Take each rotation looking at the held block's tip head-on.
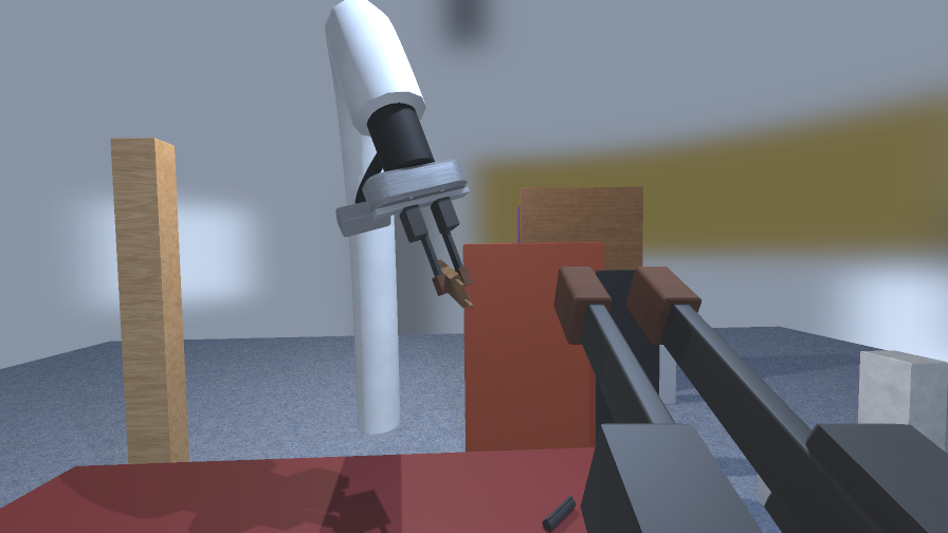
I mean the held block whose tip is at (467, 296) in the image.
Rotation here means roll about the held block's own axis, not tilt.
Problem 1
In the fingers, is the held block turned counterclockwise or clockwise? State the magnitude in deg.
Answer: 14.6 degrees counterclockwise
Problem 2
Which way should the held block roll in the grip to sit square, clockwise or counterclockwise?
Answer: Clockwise
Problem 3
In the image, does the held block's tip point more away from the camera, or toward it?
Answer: Toward
